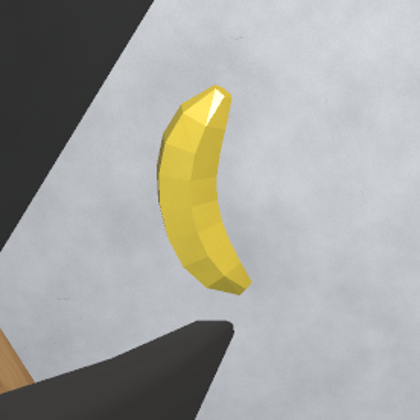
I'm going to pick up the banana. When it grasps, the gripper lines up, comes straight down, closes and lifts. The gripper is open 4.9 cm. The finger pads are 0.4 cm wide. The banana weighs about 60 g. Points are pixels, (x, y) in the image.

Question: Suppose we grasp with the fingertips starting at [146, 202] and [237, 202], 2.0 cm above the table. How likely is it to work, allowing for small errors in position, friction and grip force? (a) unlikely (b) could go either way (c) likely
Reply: b
